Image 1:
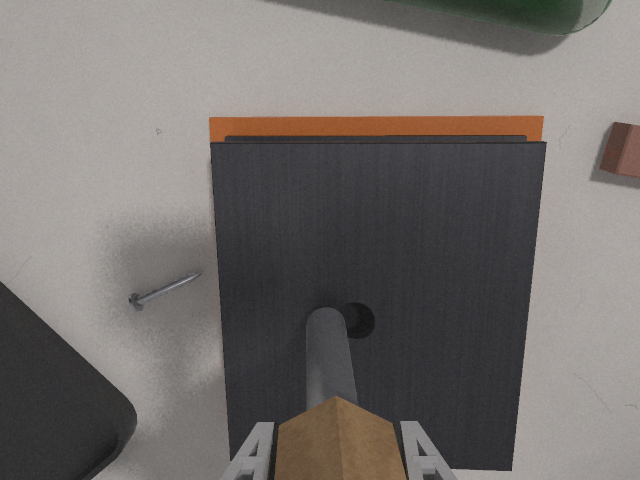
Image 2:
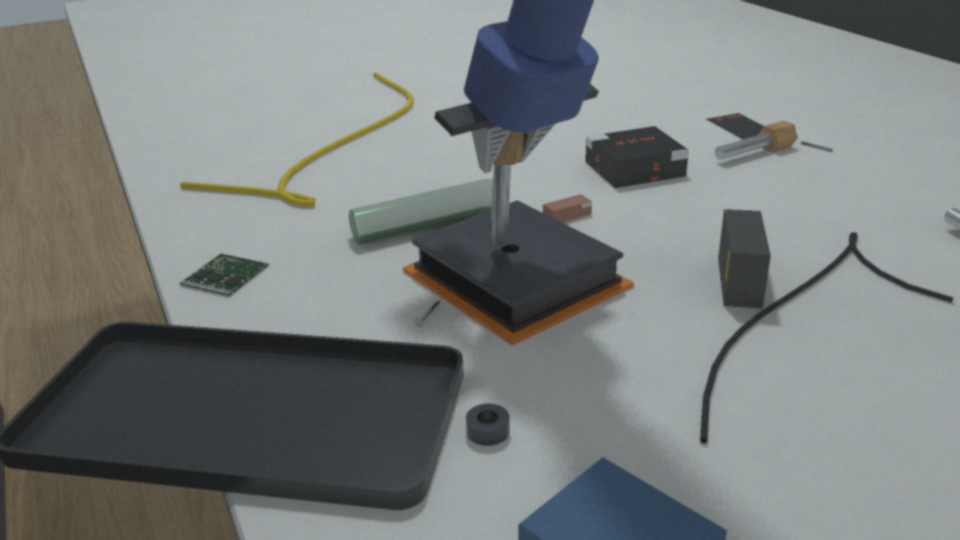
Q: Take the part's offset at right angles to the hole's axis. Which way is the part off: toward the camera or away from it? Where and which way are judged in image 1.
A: Toward the camera, 1.4 mm.

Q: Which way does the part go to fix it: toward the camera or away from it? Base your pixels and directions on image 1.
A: Away from the camera, 1.4 mm.

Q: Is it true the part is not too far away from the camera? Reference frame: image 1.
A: Yes

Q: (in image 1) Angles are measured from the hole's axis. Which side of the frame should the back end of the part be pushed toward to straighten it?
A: Left

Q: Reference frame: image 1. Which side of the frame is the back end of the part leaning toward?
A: Right

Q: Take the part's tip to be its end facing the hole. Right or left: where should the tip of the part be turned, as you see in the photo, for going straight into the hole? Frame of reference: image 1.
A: right

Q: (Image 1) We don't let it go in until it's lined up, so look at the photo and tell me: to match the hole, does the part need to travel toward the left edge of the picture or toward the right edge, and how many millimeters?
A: Toward the right edge, 8.7 mm
